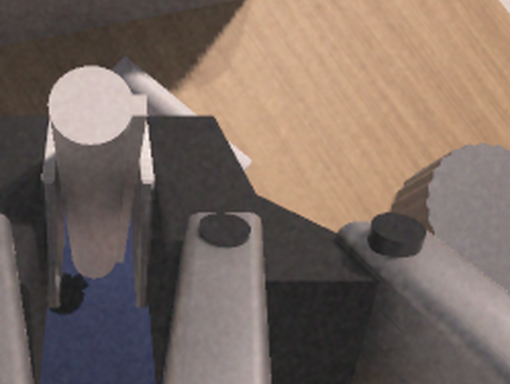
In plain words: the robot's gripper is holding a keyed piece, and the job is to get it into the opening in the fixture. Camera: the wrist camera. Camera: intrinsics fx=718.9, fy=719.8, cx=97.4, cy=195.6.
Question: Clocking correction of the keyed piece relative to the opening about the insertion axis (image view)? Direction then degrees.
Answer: CCW 36 deg

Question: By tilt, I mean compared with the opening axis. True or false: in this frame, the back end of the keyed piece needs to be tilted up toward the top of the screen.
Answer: True

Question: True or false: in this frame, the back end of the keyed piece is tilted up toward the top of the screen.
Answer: False

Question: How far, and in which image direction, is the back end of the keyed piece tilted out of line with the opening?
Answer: 11° to the left

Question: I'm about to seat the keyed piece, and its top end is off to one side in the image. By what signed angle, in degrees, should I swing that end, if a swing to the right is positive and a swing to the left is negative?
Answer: 11°

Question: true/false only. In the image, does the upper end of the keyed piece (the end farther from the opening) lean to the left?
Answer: true
